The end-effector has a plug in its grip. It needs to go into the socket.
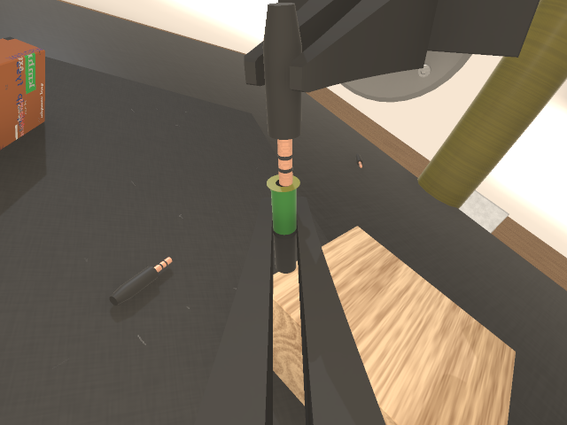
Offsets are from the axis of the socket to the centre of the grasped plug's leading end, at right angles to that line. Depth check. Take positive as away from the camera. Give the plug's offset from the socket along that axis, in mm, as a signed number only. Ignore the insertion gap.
-0.9
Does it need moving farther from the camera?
Yes.
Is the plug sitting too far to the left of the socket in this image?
No
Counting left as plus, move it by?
0.7 mm
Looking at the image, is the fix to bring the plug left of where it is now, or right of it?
The fix is to bring it left.
